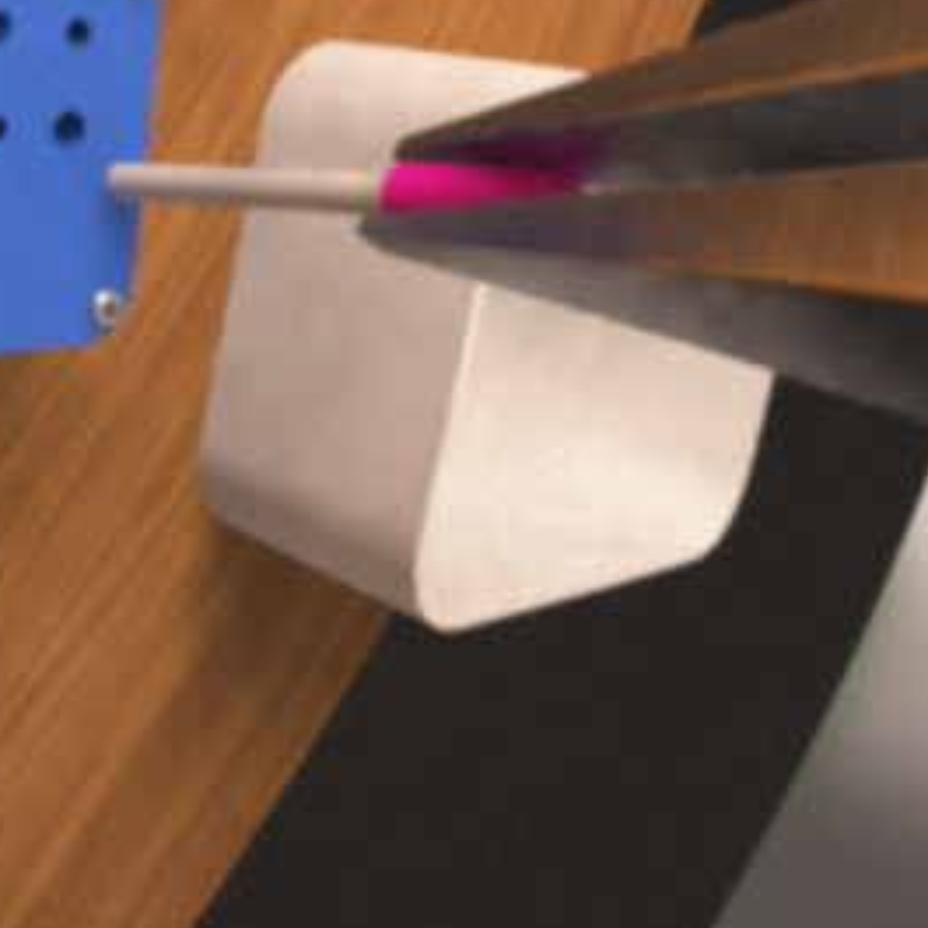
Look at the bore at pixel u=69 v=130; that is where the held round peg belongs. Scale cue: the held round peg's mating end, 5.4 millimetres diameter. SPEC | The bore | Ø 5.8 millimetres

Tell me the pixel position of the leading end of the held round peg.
(117, 181)
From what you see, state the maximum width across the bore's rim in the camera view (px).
40 px
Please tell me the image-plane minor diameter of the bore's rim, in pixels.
32 px
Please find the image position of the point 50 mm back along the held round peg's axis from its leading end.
(406, 196)
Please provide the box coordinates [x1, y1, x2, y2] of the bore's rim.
[53, 110, 85, 150]
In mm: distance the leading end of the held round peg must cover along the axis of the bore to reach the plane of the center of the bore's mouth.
0.5 mm
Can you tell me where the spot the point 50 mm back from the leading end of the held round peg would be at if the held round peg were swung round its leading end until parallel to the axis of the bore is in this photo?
(378, 247)
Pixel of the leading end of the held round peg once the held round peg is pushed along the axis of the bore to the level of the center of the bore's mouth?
(115, 181)
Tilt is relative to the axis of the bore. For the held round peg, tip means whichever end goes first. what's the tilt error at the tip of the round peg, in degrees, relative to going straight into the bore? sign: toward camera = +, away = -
+4.8°
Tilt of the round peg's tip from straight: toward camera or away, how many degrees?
Toward, 4.8°
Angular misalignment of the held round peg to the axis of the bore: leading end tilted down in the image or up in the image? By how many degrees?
Down, 7.8°
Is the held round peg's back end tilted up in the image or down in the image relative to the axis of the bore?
Up
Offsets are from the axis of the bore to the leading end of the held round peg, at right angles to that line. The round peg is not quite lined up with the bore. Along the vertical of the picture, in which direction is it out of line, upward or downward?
Downward
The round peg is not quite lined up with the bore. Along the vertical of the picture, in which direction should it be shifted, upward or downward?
Upward
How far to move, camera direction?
10.5 mm toward the camera.
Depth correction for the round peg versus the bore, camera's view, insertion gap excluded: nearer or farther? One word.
nearer
